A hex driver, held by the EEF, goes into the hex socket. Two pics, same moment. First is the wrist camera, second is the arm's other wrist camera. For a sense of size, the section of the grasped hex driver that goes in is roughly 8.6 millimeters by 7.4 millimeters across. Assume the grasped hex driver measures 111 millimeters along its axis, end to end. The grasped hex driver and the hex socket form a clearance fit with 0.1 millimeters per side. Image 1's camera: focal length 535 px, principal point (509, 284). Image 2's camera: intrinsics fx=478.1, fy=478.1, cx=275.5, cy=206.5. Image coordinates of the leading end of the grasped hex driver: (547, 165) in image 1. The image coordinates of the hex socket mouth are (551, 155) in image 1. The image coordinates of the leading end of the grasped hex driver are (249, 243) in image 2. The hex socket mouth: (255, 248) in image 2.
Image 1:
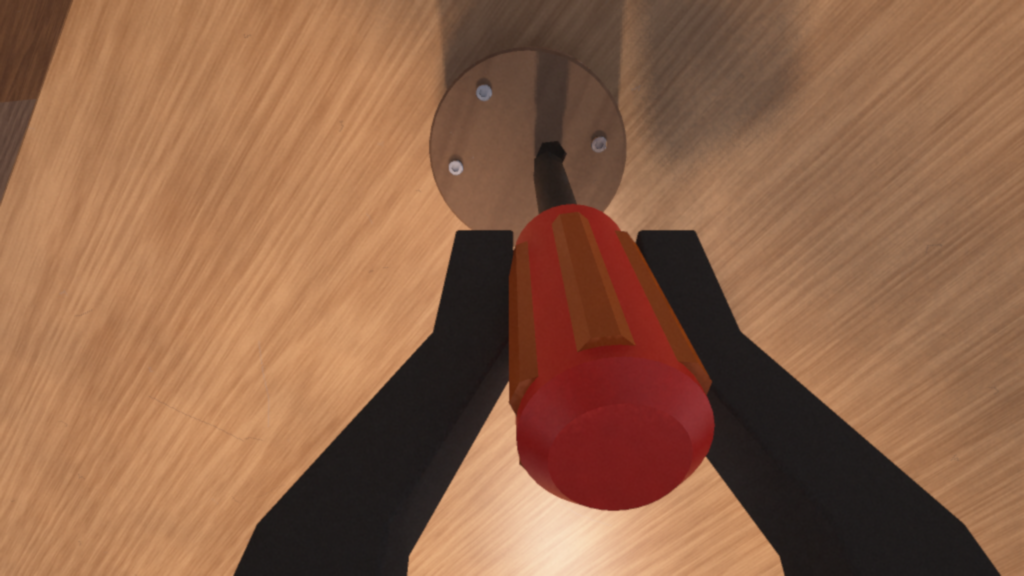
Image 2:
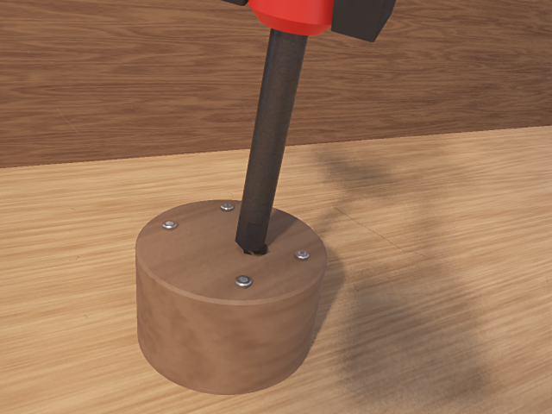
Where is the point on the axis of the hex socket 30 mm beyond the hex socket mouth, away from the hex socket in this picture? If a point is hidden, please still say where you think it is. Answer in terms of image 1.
(548, 180)
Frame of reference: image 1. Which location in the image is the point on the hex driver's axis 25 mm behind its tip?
(553, 192)
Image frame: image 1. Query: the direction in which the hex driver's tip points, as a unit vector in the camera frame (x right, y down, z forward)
[0.00, -0.45, 0.89]
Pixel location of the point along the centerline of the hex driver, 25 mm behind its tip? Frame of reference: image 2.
(263, 167)
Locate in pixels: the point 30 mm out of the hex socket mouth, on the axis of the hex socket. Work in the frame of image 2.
(266, 153)
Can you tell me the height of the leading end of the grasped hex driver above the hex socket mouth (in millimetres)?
3
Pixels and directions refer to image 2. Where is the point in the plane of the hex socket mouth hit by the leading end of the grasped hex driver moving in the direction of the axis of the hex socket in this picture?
(248, 251)
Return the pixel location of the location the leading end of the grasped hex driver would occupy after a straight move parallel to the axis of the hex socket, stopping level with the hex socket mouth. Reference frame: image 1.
(547, 163)
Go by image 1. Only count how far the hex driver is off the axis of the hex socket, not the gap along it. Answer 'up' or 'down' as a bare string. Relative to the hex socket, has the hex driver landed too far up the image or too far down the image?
down
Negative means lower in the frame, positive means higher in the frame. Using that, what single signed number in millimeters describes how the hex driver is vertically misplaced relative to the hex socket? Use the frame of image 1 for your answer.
-2 mm
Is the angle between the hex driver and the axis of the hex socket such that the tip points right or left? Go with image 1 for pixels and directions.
Left
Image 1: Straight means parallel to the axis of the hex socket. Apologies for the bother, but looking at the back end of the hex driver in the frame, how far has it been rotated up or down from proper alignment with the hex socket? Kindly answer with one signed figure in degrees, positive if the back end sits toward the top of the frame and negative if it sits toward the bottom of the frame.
-3°
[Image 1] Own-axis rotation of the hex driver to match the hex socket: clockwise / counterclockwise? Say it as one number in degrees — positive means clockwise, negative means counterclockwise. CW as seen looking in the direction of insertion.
22
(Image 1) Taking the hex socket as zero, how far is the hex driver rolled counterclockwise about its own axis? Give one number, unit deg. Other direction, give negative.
22
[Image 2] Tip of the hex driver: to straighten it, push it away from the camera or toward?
Toward
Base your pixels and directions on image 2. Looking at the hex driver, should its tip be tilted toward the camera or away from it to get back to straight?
toward
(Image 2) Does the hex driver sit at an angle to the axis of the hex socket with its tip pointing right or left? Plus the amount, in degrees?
4° left
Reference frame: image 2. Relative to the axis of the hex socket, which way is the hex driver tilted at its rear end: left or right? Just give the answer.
Right
